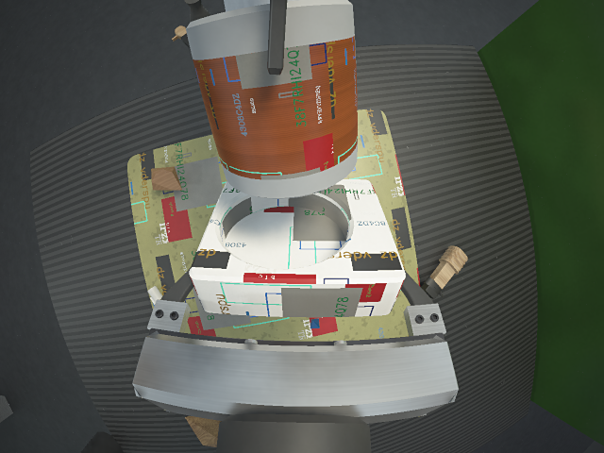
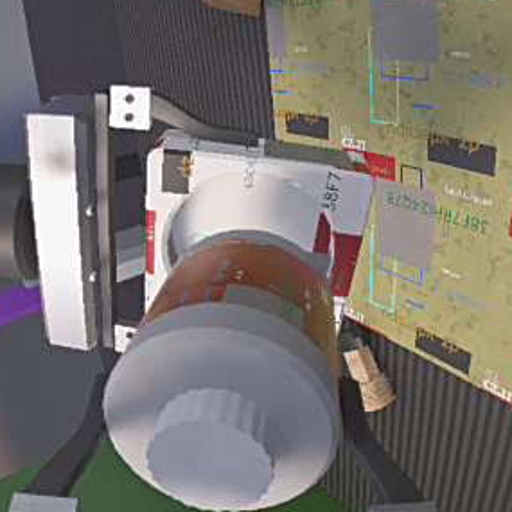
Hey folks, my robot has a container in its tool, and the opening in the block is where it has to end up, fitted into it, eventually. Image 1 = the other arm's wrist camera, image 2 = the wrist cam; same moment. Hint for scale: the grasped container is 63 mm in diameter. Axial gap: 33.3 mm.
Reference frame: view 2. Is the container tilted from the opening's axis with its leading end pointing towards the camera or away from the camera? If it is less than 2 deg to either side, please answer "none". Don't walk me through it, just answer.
Away
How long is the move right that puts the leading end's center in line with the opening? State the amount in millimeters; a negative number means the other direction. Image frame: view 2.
-1.0
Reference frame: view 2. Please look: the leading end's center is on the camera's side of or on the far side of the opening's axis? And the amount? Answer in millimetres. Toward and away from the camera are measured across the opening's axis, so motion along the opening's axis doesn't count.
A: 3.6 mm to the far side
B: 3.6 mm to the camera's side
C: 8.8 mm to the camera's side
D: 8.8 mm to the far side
A
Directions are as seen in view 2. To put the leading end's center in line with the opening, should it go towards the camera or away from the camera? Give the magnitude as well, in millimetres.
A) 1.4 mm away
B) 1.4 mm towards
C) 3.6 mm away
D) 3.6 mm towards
D
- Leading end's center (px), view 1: (290, 160)
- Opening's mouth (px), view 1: (284, 217)
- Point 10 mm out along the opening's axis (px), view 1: (283, 202)
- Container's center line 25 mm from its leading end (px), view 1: (283, 111)
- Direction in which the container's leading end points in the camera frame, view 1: [0.11, 0.74, 0.66]
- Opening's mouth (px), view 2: (249, 254)
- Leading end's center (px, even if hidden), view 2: (248, 308)
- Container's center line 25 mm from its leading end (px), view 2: (239, 344)
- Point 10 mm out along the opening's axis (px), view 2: (248, 266)
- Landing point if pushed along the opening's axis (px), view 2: (251, 262)
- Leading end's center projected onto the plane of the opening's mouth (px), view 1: (290, 216)
